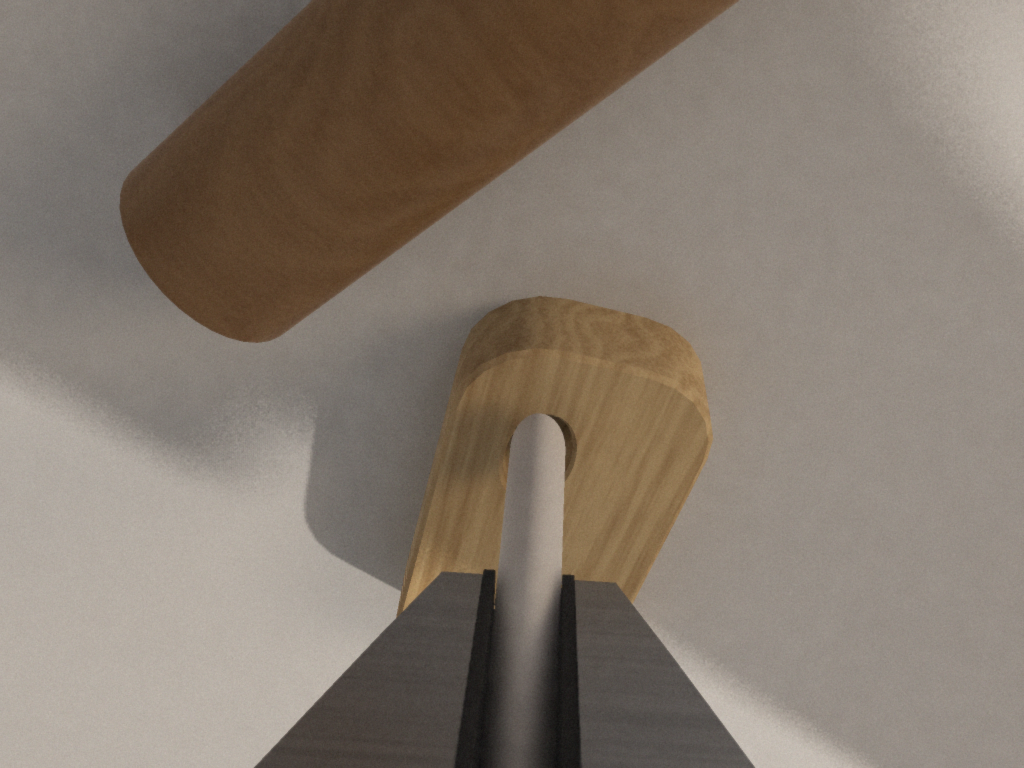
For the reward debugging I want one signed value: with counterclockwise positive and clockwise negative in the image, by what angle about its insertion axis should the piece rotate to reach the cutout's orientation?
-12°
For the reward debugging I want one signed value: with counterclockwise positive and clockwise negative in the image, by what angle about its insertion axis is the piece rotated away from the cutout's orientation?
12°
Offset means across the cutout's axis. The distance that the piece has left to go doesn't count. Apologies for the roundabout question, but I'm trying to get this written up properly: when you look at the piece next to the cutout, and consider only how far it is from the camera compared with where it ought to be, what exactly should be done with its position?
Move it farther from the camera
